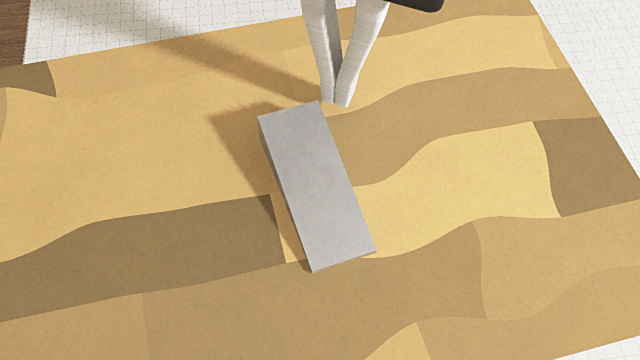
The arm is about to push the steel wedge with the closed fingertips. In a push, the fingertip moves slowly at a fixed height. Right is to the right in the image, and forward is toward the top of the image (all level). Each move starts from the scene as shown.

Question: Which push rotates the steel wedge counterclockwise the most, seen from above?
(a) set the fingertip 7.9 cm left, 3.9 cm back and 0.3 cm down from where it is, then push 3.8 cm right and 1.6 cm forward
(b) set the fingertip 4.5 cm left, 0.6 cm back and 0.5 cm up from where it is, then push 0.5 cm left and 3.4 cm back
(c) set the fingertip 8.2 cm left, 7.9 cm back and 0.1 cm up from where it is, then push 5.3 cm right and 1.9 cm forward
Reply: (b)
